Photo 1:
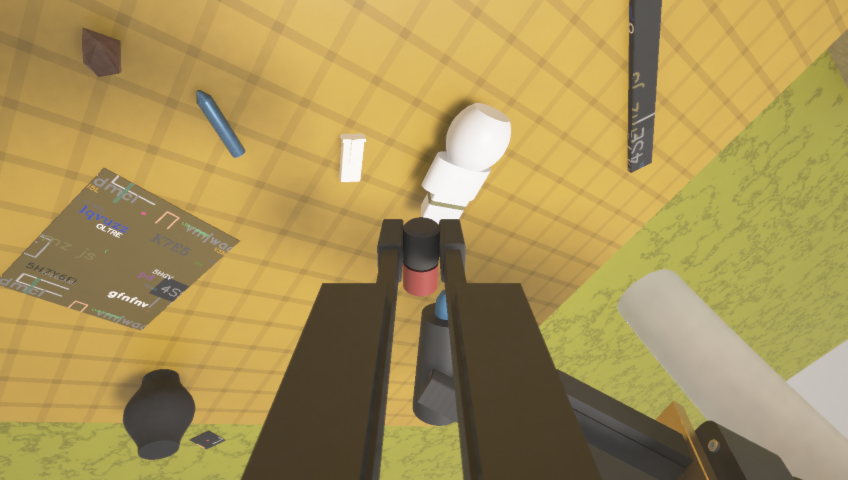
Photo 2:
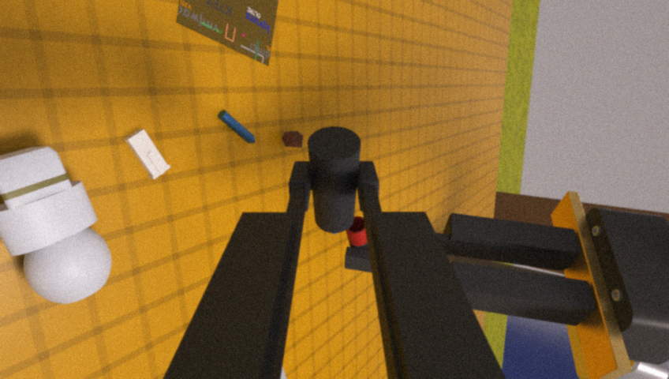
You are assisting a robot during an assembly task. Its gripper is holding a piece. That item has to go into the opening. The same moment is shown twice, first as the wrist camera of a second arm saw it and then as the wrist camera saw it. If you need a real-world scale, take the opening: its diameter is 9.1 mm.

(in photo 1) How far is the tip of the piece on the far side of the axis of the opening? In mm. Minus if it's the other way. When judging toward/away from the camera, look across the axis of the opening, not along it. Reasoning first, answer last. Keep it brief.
Photo 1: tip at (447, 292), opening at (420, 286)
Photo 2: tip at (334, 230), opening at (355, 224)
Let g be the gap along the axis, d the offset away from photo 1's camera, and s the offset to the right in photo 1
s ≈ 9.7 mm
In photo 1 it looks 1.9 mm out along the axis: 0.79 g - 0.62 d + 0.02 s = 1.9
In photo 2 it looks -10.5 mm across the axis (right is positive): -0.96 d - 0.27 s = -10.5
Solving: g = 8.6 mm, d = 8.2 mm
So: 8.2
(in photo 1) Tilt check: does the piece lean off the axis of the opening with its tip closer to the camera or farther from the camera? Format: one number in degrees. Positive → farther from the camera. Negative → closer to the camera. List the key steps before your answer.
Tip at (447, 292)
30 mm back along its center line: (441, 361)
If it were straight, that would be at (443, 352)
The difference has a component of 10.7 px closer to the camera
At about 1.91 px/mm, that's 10.7 / 1.91 = 5.6 mm
Its rear end leans asin(5.6 / 30) = 11° that way, so its tip points farther from the camera
So: 11
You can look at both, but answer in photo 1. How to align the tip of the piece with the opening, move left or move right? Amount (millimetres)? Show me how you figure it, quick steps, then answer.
Tip at (447, 292), opening at (420, 286)
Gap along the axis ≈ 8.5 mm
Pushed straight in, it lands at (449, 273)
Its miss has a component of 28.2 px right
Scale that way ≈ 2.92 px/mm
Offset = 28.2 / 2.92 = 9.7 mm
So: left, 9.7 mm
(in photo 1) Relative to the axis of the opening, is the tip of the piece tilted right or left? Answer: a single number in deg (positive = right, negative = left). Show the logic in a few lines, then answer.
Tip at (447, 292)
30 mm back along its center line: (441, 361)
If it were straight, that would be at (443, 352)
The difference has a component of 2.3 px left
At about 2.58 px/mm, that's 2.3 / 2.58 = 0.9 mm
Its rear end leans asin(0.9 / 30) = 2° that way, so its tip points right
So: 2
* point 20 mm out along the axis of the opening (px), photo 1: (419, 330)
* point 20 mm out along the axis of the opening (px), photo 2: (349, 197)
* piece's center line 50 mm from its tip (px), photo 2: (334, 147)
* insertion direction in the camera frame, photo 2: [0.19, 0.67, 0.71]
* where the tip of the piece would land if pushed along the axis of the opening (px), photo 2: (337, 240)
